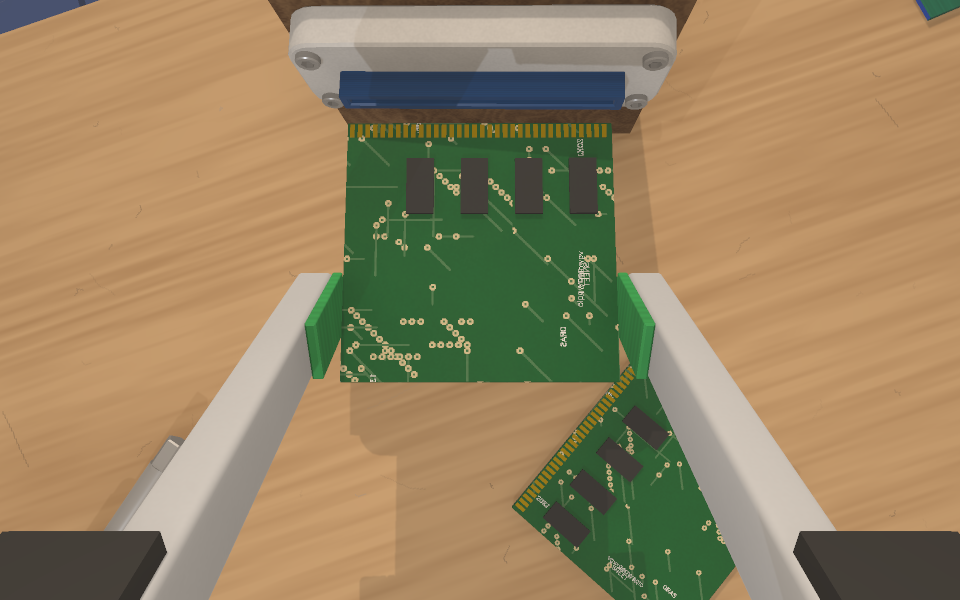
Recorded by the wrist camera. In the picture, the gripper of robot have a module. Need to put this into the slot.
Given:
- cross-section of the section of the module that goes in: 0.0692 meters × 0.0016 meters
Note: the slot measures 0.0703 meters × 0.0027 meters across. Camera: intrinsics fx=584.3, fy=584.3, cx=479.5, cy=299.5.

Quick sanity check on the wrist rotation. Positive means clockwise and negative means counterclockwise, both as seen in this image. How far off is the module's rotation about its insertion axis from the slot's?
2.7°

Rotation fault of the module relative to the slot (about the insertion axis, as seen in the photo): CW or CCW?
CW

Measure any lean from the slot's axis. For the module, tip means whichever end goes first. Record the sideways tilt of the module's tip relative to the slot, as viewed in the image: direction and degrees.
Left, 1.6°
